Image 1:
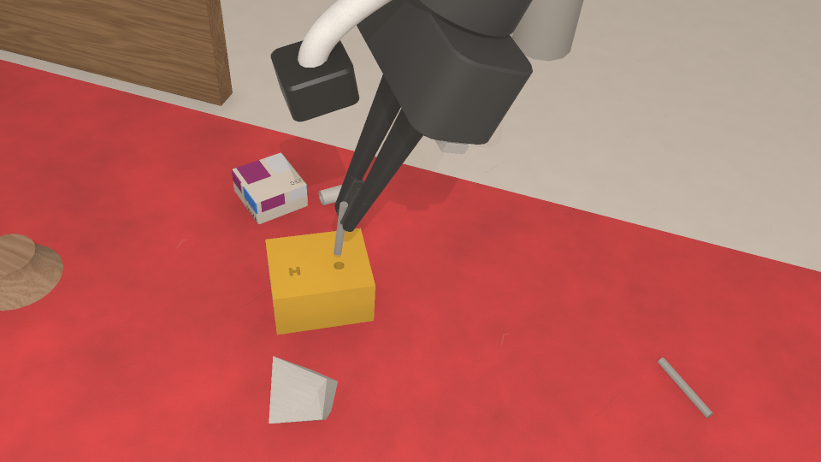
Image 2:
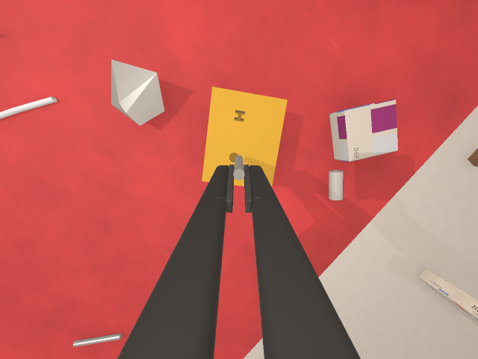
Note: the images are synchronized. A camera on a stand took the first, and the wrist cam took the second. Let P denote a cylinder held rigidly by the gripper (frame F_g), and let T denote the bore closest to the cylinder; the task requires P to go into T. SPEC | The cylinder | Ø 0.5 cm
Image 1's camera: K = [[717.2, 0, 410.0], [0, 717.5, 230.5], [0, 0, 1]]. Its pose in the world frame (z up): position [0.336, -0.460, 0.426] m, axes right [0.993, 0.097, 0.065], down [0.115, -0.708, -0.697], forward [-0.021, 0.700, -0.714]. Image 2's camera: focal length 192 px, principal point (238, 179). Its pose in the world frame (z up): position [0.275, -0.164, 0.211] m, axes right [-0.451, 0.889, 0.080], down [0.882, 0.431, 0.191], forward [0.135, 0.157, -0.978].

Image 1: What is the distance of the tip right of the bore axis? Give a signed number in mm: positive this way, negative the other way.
-0.7
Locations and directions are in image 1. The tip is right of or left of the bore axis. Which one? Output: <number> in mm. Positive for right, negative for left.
-0.7
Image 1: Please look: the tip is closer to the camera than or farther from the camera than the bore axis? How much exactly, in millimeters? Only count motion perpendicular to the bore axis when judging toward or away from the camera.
2.8 mm farther
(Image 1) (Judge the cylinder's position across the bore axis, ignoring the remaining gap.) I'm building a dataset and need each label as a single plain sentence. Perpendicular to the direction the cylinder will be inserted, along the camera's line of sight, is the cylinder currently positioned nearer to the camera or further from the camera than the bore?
It is positioned further from the camera.
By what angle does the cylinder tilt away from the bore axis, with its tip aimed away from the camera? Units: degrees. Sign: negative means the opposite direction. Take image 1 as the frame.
3
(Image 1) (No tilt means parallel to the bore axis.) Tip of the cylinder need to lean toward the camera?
Yes
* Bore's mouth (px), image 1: (339, 265)
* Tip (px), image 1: (337, 252)
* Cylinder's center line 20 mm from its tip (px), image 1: (340, 232)
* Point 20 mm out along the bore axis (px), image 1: (338, 244)
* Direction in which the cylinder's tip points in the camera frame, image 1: [-0.16, 0.65, 0.74]
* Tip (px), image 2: (238, 158)
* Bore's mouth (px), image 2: (233, 157)
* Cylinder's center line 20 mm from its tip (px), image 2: (238, 164)
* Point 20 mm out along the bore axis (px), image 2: (235, 160)
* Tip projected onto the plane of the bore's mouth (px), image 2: (237, 157)
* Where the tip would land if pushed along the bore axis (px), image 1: (337, 262)
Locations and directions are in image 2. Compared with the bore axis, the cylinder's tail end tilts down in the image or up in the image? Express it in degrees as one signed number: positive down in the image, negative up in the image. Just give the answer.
4
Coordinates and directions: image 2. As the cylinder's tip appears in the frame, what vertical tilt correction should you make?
Tip tilted down
